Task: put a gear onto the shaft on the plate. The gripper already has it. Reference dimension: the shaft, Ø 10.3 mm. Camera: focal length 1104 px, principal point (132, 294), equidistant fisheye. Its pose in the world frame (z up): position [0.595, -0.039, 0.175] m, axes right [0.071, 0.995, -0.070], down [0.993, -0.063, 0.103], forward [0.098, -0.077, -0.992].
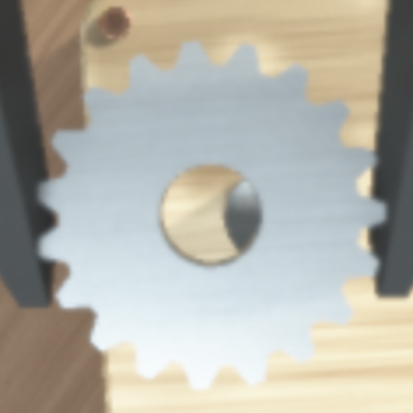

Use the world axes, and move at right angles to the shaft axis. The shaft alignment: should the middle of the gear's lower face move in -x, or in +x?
+x

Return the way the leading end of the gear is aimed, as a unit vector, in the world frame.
[0.00, 0.00, -1.00]

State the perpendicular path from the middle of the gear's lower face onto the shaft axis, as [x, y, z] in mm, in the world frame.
[1.3, 6.6, 0.0]

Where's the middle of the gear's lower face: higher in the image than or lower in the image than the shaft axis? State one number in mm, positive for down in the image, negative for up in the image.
-0.8

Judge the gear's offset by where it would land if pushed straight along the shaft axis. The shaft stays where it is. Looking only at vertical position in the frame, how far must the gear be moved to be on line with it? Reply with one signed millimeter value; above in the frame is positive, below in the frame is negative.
-0.8 mm
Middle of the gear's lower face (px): (210, 212)
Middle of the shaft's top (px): (268, 218)
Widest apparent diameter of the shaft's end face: 88 px
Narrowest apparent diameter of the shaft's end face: 87 px
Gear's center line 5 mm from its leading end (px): (210, 214)
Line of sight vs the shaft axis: 4°
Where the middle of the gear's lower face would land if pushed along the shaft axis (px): (210, 211)
